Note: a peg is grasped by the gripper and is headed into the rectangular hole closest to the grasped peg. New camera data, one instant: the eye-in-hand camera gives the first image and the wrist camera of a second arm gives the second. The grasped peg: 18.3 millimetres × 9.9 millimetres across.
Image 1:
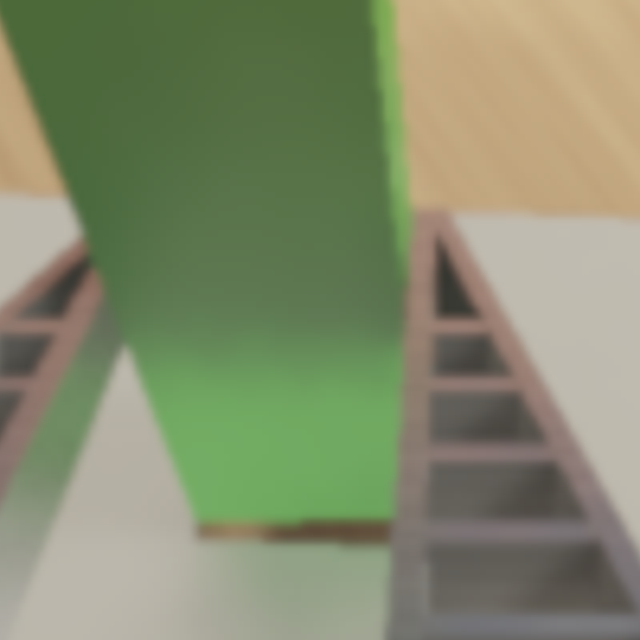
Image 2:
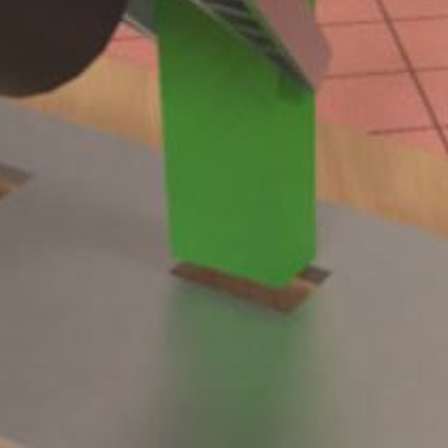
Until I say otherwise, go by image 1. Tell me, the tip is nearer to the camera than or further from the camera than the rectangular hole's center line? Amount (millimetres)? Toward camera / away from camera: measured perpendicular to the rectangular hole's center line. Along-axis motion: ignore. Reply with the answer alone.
0 mm

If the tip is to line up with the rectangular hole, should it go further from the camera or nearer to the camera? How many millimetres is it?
0 mm

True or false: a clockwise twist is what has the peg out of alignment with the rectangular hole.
False

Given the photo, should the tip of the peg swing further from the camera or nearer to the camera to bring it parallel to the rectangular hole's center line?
further

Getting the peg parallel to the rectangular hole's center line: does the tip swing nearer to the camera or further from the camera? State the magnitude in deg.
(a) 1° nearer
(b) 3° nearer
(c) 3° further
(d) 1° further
c

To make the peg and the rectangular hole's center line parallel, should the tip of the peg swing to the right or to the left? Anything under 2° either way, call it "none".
none

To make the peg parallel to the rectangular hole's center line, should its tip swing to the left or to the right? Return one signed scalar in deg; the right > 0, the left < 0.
+1
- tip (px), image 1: (313, 456)
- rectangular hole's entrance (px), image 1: (328, 466)
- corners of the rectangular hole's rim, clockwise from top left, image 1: (215, 387), (456, 396), (448, 550), (193, 539)
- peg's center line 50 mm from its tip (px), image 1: (246, 157)
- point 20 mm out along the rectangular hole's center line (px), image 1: (307, 385)
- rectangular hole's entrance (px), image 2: (250, 272)
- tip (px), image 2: (243, 256)
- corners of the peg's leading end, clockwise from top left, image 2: (170, 255), (207, 225), (316, 257), (282, 289)
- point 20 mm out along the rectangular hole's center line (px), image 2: (243, 154)
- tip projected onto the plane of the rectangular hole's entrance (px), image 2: (244, 270)
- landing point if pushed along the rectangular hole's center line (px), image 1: (316, 466)

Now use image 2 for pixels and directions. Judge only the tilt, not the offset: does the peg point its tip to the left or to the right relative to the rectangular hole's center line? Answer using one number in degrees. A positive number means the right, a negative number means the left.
-2
